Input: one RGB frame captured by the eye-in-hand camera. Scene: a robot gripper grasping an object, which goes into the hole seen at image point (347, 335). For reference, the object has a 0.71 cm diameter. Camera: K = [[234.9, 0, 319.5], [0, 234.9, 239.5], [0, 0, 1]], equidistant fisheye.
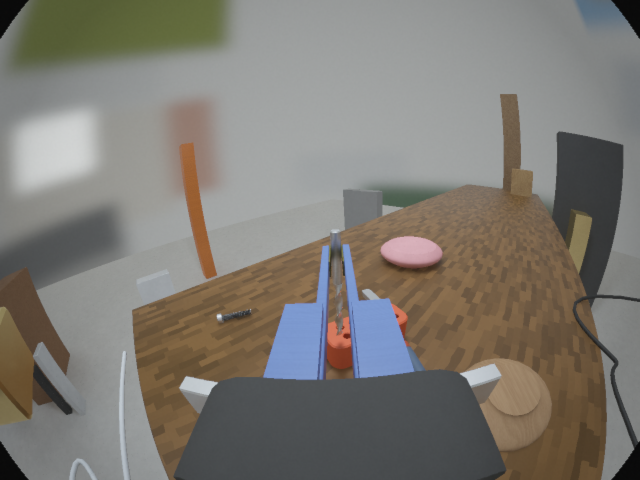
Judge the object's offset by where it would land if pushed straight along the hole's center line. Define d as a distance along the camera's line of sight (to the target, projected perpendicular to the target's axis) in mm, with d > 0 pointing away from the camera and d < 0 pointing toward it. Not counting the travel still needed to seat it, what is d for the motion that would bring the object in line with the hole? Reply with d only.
10
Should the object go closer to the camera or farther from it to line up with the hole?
Farther
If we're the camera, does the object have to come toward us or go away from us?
away from us
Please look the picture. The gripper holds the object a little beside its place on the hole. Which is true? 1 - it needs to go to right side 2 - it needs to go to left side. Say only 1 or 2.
1
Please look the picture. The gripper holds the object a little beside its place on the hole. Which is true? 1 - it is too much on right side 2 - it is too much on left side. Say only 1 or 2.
2
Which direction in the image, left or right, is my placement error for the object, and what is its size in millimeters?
Left, 7 mm
